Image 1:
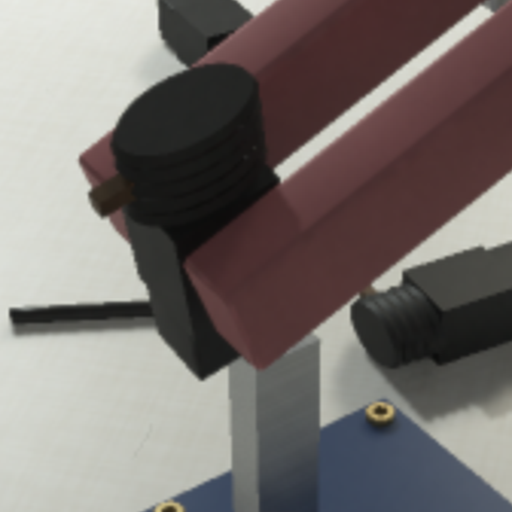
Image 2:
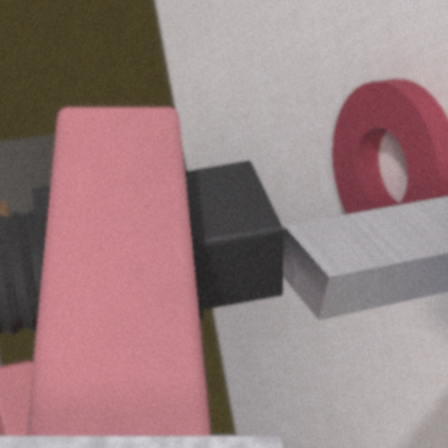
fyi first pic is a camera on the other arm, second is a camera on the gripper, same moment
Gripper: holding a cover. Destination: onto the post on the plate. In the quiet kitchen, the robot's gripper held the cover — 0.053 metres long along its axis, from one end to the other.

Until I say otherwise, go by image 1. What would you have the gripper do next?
Swing the cover's back end 5 degrees right and 15 degrees away from the camera, pivoting on its leading end. Shift the cover 9.0 mm right. Then push it straight on.
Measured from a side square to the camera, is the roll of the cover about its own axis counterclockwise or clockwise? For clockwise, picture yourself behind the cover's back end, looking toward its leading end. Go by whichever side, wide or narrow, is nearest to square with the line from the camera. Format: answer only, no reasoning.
counterclockwise
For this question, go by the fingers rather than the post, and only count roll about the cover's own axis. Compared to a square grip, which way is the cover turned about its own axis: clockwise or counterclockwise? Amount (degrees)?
0 degrees
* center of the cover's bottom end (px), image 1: [224, 328]
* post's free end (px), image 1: [273, 341]
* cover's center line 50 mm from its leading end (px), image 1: [186, 122]
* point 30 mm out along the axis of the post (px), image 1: [272, 196]
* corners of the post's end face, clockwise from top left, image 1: [227, 343], [291, 315], [320, 339], [255, 368]
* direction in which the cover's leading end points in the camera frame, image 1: [0.12, 0.45, 0.88]
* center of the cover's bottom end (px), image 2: [266, 226]
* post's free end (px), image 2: [301, 272]
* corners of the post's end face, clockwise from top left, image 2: [284, 225], [329, 277], [318, 320], [275, 267]
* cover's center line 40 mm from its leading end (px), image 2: [33, 267]
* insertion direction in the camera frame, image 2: [0.93, -0.15, 0.34]
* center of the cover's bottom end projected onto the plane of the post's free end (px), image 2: [284, 223]
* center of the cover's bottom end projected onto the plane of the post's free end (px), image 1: [224, 343]
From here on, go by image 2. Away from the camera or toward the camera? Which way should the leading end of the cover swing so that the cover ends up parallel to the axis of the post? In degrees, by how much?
away, 16 degrees
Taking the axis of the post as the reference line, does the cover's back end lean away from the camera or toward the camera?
away
